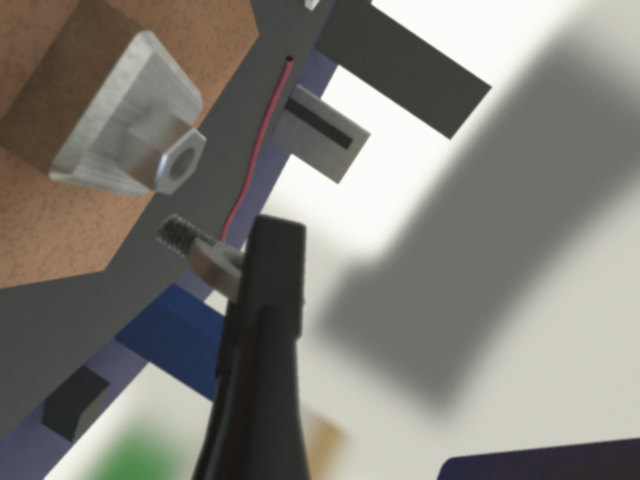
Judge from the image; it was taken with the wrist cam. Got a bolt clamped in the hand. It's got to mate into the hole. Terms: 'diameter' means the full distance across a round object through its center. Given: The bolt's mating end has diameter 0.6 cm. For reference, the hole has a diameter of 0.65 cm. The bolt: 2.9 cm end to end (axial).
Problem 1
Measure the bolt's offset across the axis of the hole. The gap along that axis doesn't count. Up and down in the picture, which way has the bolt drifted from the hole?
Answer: Down
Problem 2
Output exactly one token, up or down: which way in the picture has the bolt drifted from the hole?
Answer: down
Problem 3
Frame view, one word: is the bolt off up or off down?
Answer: down
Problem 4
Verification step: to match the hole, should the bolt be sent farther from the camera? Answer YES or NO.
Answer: NO
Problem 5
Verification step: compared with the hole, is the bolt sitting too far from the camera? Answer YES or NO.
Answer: YES
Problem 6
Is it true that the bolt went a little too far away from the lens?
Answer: Yes
